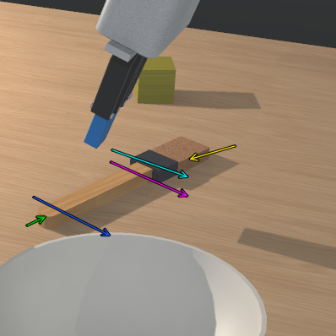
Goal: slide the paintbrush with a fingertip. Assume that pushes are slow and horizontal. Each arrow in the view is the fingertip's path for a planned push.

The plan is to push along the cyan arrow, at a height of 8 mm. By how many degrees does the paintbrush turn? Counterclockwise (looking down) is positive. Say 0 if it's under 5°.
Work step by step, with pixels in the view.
The push goes from (112, 149) to (186, 176).
In the view, it goes mostly right.
The center of mass is at (134, 176).
The push's line passes above the center of mass.
Pushing right, above the center of mass, turns it clockwise.
Answer: -31
